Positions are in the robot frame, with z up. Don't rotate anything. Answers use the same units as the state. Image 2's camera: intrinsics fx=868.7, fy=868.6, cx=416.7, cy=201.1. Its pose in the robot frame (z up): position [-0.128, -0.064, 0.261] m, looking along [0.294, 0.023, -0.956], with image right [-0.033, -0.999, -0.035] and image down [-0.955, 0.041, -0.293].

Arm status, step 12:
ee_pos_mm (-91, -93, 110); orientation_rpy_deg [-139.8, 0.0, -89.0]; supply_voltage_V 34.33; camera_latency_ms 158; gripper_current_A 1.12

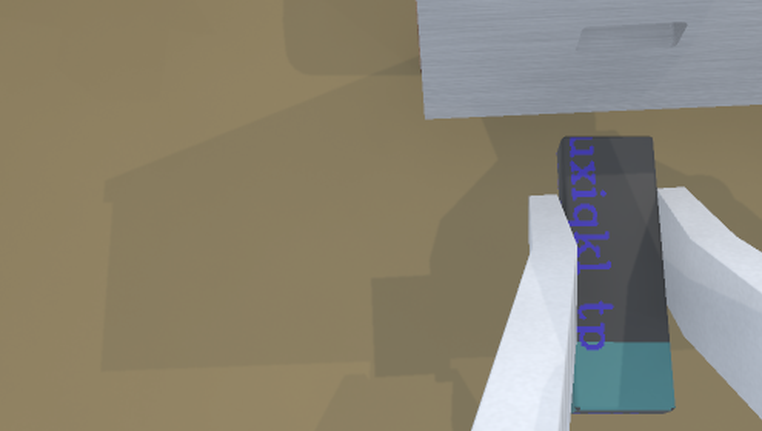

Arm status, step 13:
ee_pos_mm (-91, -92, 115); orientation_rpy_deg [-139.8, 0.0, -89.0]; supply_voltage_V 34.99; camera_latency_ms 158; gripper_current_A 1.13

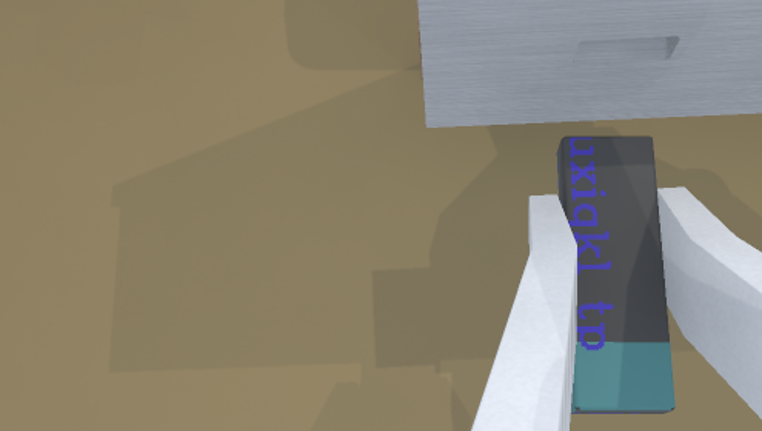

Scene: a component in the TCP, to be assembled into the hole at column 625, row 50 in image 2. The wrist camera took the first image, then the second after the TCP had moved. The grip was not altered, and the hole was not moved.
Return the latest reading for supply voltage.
34.99 V
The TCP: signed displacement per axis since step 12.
(0, 1, 5)
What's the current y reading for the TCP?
-92
